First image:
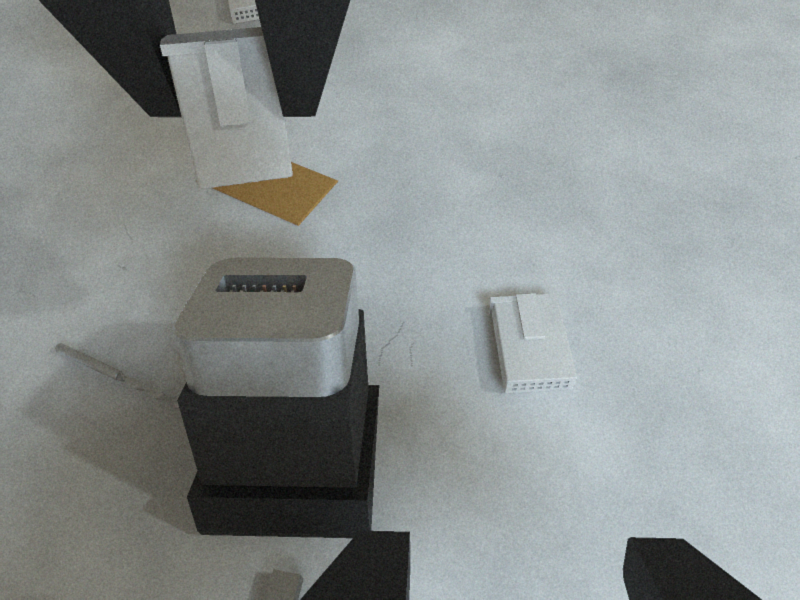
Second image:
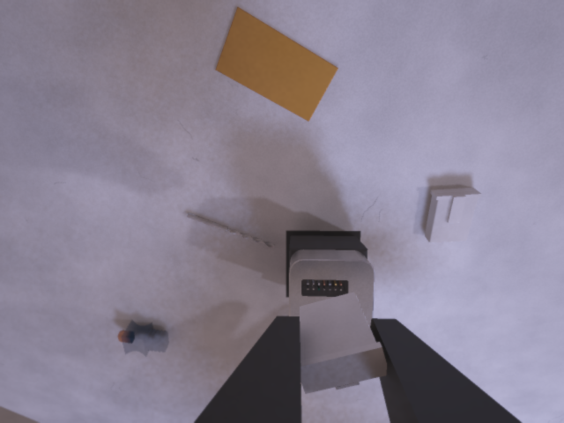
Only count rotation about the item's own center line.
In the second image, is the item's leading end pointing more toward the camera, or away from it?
away

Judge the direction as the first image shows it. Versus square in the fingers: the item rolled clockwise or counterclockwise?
counterclockwise

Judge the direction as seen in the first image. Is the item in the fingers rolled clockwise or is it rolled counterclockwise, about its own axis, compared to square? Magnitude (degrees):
18° counterclockwise

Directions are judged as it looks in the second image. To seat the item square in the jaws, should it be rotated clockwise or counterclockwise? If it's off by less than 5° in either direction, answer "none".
clockwise
